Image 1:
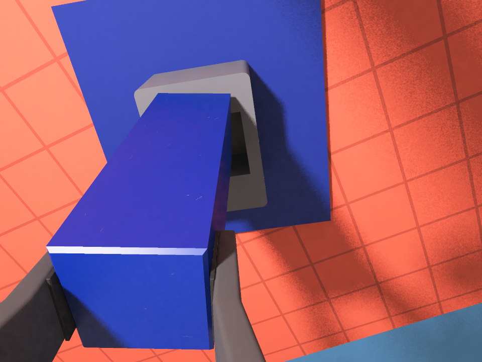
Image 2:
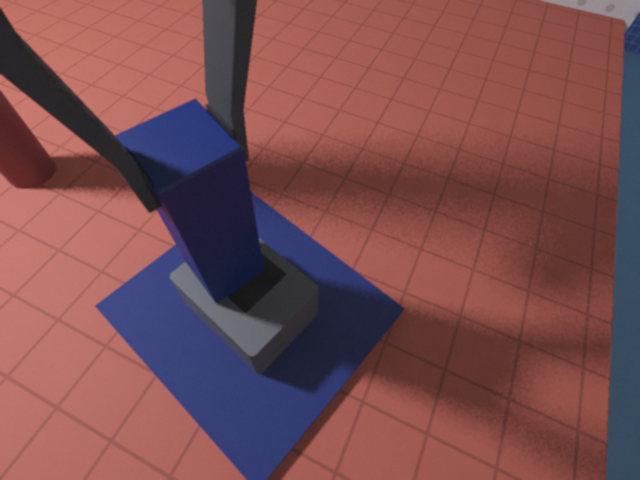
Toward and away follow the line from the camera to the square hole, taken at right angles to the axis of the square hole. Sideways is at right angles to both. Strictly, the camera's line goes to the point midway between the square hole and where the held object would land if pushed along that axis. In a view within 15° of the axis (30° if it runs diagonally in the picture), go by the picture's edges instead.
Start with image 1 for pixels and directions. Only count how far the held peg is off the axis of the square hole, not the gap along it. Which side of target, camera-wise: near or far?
Near.
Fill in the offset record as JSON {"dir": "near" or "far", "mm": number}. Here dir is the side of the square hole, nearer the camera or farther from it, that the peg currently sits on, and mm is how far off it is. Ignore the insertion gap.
{"dir": "near", "mm": 12.3}
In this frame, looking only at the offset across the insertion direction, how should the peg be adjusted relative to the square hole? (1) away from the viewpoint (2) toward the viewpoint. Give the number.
1
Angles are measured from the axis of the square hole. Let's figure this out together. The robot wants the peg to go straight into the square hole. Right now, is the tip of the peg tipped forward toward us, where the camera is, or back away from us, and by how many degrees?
Forward toward us, 4 degrees.
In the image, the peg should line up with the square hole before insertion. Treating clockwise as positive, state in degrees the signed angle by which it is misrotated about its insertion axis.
+9°
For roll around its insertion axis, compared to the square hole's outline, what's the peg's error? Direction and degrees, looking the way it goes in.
Clockwise 9°
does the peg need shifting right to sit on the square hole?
yes
